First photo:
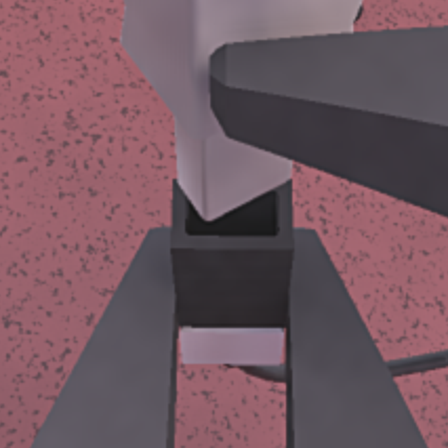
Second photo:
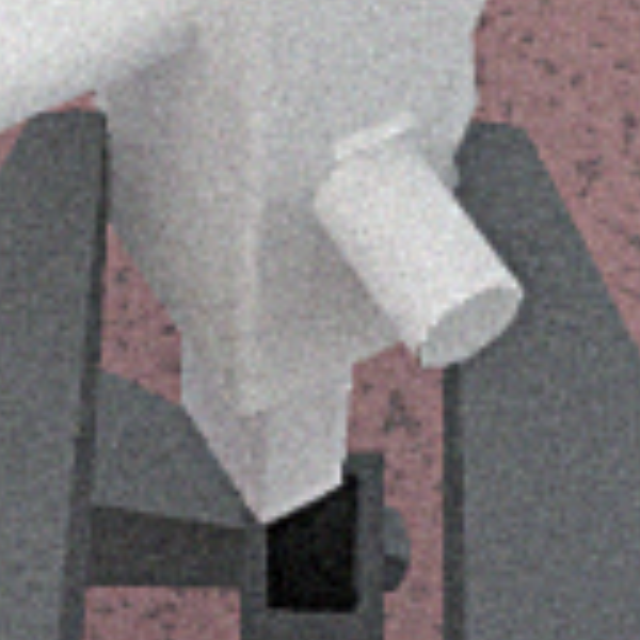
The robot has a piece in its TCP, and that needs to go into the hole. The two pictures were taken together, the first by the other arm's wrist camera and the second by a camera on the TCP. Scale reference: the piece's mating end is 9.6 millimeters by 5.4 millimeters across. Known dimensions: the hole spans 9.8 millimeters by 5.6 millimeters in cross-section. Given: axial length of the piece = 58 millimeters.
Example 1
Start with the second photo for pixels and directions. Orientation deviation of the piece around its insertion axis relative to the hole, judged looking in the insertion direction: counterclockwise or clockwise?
counterclockwise

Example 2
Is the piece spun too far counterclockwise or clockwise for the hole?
Counterclockwise

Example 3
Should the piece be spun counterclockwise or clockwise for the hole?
Clockwise

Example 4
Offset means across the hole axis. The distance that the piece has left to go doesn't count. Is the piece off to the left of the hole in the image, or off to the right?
It's off to the left.

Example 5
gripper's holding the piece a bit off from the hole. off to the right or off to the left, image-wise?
to the left

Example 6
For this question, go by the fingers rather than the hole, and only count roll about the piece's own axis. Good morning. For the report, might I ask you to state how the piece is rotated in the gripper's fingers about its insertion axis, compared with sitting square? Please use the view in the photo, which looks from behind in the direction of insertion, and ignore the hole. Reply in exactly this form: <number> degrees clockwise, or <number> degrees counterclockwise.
32 degrees counterclockwise

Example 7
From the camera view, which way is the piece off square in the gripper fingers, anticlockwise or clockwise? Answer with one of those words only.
anticlockwise
